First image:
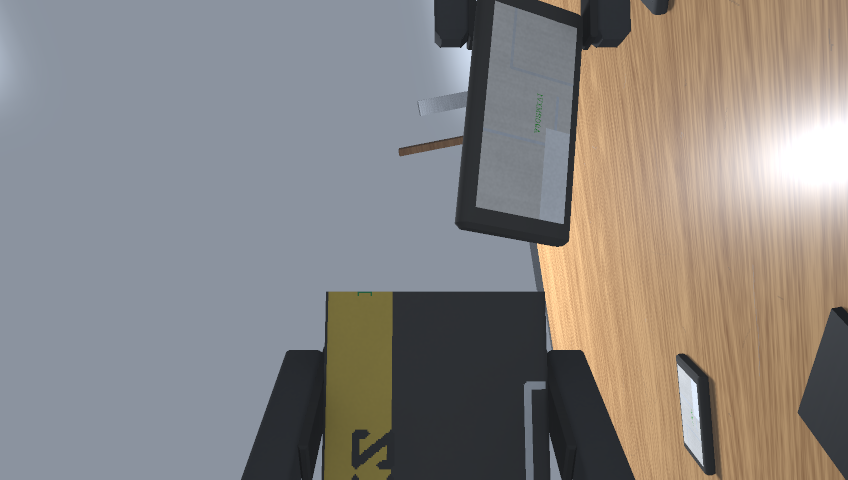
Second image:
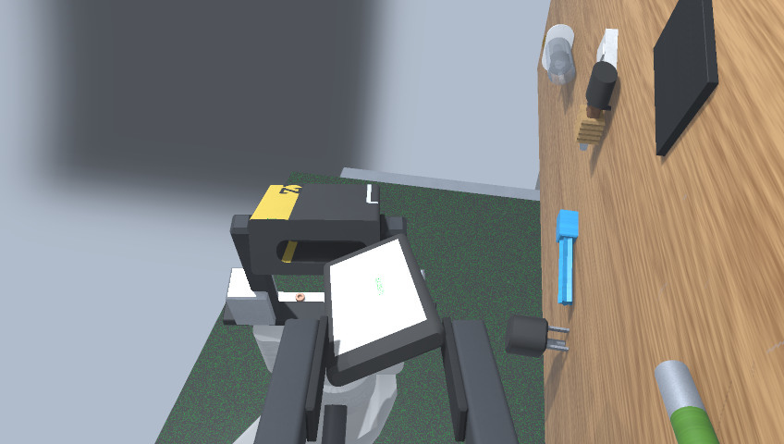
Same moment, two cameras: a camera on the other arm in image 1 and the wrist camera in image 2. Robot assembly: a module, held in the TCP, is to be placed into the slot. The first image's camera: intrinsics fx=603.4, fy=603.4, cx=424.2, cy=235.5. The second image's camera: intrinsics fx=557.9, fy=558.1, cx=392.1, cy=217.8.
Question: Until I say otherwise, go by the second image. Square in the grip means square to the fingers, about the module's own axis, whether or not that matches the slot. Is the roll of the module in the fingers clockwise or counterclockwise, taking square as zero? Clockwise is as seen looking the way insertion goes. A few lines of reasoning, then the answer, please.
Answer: Across its leading end, its midline runs from [328, 269] to [403, 239]
Square in the fingers, that would run from [324, 255] to [406, 253]
So it's rolled about 22° counterclockwise
Answer: counterclockwise
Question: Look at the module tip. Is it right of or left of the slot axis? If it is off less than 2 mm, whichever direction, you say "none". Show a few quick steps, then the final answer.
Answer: Leading end at [366, 254], slot at [322, 251]
Gap along the axis ≈ 14.0 mm
Pushed straight in, it lands at [366, 238]
Its miss has a component of 42.3 px right
Scale that way ≈ 2.71 px/mm
Offset = 42.3 / 2.71 = 15.6 mm
Answer: right
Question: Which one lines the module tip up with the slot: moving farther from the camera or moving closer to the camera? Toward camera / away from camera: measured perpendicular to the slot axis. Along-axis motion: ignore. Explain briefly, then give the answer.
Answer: The second image: leading end at [366, 254], slot at [322, 251]
The first image: leading end at [512, 237], slot at [446, 293]
Let g be the gap along the axis, d the offset away from the second image's camera, and s the offset to the right in the second image
s ≈ 15.6 mm
In the second image it looks -2.4 mm out along the axis: 0.43 g + 0.9 d - 0.08 s = -2.4
In the first image it looks 13.7 mm out along the axis: 1.0 g + 0.05 d + 0.01 s = 13.7
Solving: g = 13.9 mm, d = -7.9 mm
Answer: farther
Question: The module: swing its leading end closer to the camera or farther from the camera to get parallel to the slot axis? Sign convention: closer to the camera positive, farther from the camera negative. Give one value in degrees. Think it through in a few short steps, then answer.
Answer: If it were straight, the module would be seen about 25° from end-on
It's seen about 24° from end-on
Its back end leans 25 - 24 = 1° closer to the camera, so its leading end points farther from the camera
Answer: 1
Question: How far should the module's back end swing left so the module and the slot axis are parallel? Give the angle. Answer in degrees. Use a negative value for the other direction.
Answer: 6
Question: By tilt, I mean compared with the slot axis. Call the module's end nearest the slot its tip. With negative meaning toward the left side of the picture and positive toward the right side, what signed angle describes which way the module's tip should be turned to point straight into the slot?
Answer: +6°
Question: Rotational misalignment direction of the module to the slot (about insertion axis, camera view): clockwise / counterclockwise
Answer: counterclockwise
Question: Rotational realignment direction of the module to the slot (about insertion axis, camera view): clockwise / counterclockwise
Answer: clockwise
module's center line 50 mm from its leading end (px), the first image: [528, 47]
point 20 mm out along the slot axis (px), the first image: [445, 209]
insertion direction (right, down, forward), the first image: [0.00, 0.99, -0.15]
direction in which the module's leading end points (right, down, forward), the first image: [-0.11, 0.98, -0.17]
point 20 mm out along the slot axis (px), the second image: [316, 276]
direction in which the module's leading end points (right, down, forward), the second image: [-0.13, -0.34, 0.93]
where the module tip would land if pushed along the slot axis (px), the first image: [514, 295]
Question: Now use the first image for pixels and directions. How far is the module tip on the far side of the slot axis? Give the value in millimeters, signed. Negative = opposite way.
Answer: 7.1
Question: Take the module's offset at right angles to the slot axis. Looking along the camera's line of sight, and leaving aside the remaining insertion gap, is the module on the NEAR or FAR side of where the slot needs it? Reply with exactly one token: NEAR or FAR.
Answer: FAR
